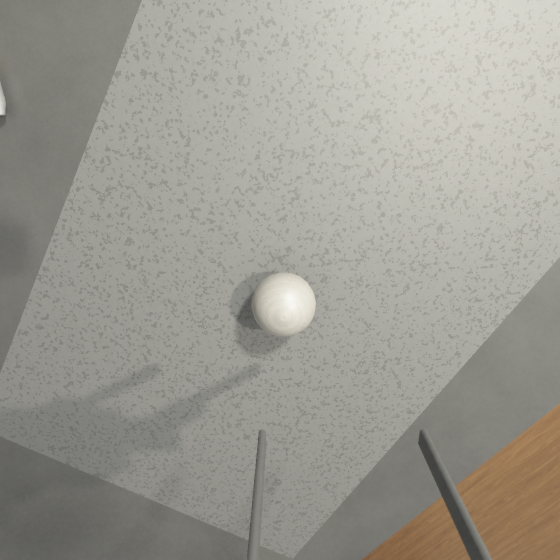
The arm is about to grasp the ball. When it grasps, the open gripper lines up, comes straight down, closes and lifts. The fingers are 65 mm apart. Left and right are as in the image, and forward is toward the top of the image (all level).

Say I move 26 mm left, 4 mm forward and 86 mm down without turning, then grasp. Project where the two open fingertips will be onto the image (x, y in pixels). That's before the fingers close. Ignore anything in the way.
(232, 333) and (332, 332)

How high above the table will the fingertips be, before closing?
39 mm

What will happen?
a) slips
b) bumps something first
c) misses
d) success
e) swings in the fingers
a

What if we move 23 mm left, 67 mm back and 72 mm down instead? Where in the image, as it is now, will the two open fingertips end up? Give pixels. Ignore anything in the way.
(238, 436) and (334, 436)

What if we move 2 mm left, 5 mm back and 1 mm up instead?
(261, 447) and (412, 447)

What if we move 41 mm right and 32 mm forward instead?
(367, 374) and (532, 373)

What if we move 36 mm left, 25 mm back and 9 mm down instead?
(193, 463) and (329, 462)

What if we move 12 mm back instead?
(266, 459) and (415, 458)

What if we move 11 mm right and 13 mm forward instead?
(292, 413) and (449, 412)

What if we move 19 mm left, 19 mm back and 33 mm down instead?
(233, 419) and (355, 418)

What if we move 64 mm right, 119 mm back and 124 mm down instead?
(349, 441) and (425, 441)
